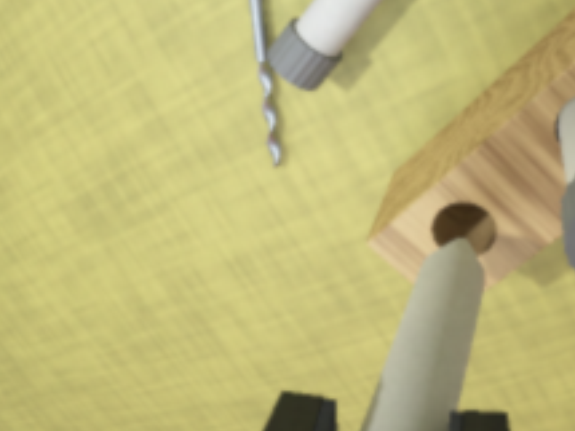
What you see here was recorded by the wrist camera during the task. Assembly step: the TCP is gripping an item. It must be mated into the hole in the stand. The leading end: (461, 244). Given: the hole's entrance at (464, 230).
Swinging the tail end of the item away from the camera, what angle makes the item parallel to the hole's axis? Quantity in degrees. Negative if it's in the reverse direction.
-1
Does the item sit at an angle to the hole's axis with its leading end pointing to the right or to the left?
Right
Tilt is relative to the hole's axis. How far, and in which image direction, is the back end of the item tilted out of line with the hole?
4° to the left
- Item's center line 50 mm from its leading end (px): (421, 382)
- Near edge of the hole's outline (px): (468, 202)
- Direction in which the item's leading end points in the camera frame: [0.21, -0.36, 0.91]
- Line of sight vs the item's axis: 34°
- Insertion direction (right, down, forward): [0.14, -0.36, 0.92]
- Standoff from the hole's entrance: 7.2 mm
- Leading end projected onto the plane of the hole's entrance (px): (464, 229)
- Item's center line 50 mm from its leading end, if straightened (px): (439, 382)
